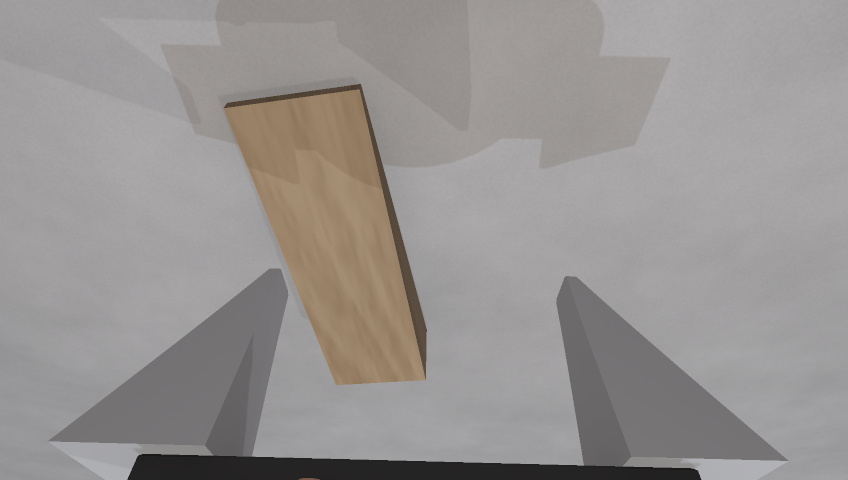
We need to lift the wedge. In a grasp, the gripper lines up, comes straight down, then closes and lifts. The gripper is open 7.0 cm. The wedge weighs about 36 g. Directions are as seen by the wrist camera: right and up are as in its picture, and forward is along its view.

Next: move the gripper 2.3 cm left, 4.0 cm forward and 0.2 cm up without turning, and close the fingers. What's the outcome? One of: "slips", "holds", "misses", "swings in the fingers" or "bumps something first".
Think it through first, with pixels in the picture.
Open fingertips: [253, 265] and [457, 270]
Their height above the table: 1.0 cm
Way in: clear.
The fingers overlap it by 0.5 cm from their tips.
Width at the pads: 3.8 cm
Once gripped, the pads press on it about 10° from head-on.
Weight: about 36 g
Center of mass: [358, 287], 1.3 cm horizontally from the middle of where it's gripped
The pads can hold that.
Answer: holds
